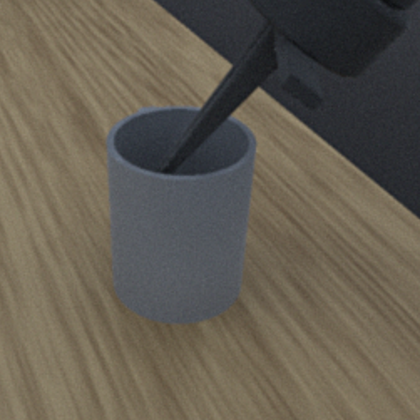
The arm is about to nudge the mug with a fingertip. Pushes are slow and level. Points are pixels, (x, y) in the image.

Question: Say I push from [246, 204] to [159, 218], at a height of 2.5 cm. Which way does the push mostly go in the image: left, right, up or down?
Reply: left

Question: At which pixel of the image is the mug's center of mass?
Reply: [175, 217]

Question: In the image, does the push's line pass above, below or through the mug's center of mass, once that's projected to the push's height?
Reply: Above it

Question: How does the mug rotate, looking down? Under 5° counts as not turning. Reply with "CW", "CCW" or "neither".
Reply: CCW
